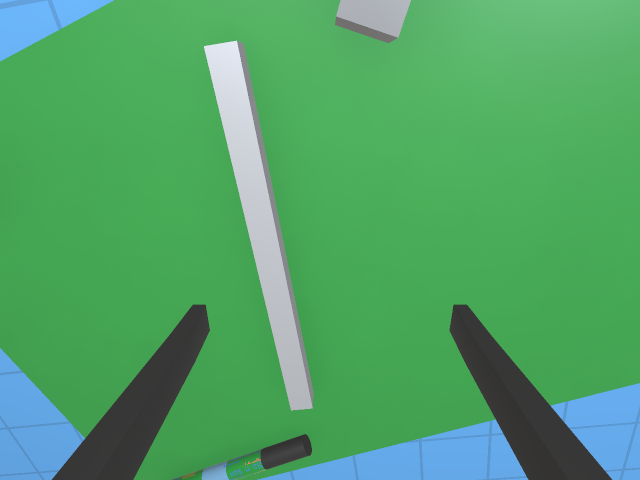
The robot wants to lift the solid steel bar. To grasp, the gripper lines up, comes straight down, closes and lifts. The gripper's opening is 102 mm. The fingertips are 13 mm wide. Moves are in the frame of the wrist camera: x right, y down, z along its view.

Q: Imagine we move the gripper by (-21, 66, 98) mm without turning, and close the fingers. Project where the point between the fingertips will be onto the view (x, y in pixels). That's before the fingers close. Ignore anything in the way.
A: (294, 383)

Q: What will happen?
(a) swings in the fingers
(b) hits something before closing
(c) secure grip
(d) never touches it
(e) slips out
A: d

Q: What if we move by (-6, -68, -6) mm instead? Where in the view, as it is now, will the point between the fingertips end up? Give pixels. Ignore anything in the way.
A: (313, 151)

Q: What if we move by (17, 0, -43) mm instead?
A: (388, 348)
